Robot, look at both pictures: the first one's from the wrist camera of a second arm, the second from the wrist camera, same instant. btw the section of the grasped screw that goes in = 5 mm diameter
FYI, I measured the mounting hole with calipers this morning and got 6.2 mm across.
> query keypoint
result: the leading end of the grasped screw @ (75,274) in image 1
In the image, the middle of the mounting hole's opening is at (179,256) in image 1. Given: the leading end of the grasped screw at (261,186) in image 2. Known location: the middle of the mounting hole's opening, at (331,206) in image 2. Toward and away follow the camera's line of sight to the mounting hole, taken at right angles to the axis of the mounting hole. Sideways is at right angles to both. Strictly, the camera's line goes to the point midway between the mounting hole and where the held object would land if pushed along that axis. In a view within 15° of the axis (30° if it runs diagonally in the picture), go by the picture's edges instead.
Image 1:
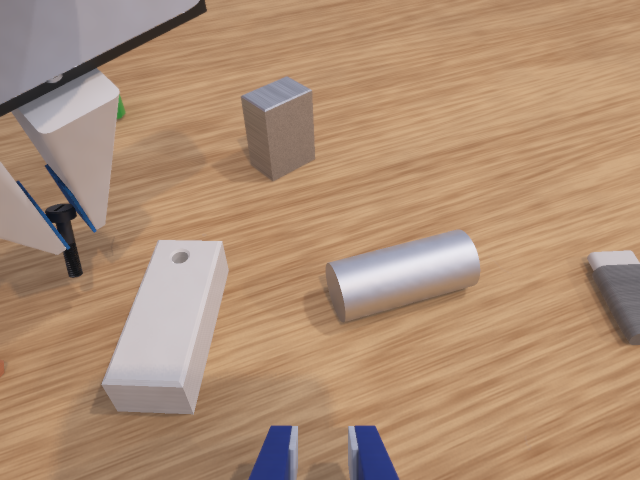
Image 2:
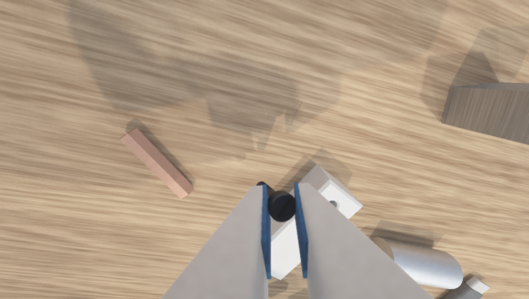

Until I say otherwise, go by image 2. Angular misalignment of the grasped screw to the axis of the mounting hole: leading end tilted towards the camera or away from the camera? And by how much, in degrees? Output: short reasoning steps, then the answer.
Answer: If it were straight, the grasped screw would be seen about 32° from end-on
It's seen about 22° from end-on
Its tail end leans 32 - 22 = 10° towards the camera, so its leading end points away from the camera
Answer: 10° away
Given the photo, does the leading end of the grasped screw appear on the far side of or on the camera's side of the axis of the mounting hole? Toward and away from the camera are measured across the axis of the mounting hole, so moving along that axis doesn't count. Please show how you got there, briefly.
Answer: Image 2: leading end at (261,186), mounting hole at (331,206)
Image 1: leading end at (75,274), mounting hole at (179,256)
Let g be the gap along the axis, d the offset away from image 2's camera, and s the offset to the right in image 2
s ≈ -26.3 mm
In image 2 it looks -21.5 mm out along the axis: 0.69 g + 0.71 d + 0.13 s = -21.5
In image 1 it looks 4.2 mm out along the axis: 0.73 g - 0.55 d + 0.41 s = 4.2
Solving: g = 0.8 mm, d = -26.2 mm
Answer: Camera's side
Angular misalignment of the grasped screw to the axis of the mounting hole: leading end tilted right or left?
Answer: Left
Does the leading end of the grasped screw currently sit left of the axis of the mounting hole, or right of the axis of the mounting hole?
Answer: Left
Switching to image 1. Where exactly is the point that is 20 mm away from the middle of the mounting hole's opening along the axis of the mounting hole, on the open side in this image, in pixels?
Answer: (167,216)
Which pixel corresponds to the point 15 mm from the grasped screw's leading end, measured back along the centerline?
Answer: (66,237)
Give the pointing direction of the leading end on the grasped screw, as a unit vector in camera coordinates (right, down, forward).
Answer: [0.02, 0.91, 0.41]
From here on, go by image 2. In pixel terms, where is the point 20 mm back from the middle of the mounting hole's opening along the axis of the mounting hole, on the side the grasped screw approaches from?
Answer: (352,239)
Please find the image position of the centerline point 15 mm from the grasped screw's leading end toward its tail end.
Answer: (272,197)
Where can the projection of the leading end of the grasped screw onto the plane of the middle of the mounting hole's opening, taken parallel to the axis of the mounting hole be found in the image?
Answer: (260,185)
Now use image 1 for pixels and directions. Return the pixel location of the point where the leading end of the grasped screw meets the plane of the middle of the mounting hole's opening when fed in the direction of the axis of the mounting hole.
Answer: (76,276)
